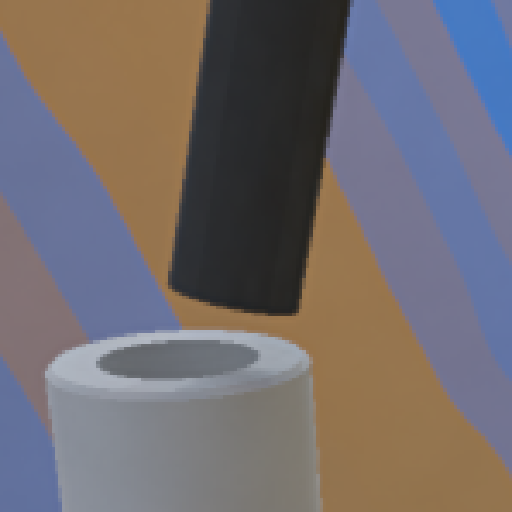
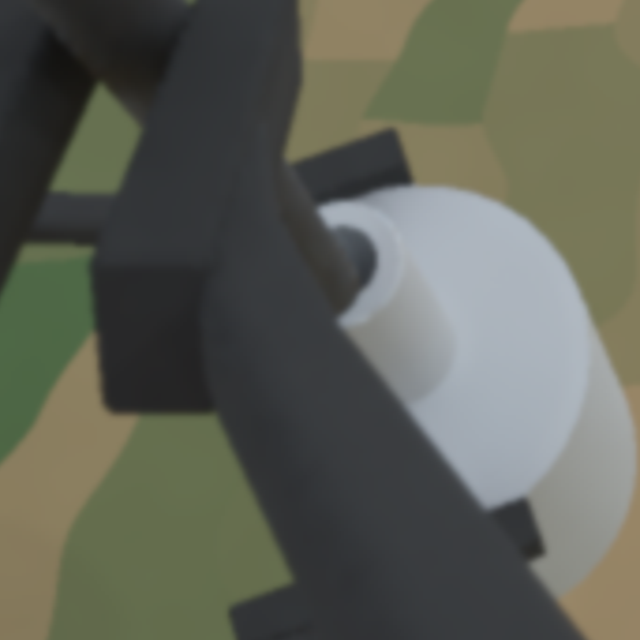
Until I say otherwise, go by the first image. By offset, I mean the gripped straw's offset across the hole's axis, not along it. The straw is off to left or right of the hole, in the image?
Right
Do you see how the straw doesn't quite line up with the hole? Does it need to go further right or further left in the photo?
It needs to go further left.
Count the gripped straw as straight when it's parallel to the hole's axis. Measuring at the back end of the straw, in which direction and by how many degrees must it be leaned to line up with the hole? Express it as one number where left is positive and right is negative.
+14°
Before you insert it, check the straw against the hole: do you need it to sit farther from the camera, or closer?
Farther
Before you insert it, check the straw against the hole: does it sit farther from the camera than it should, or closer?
Closer
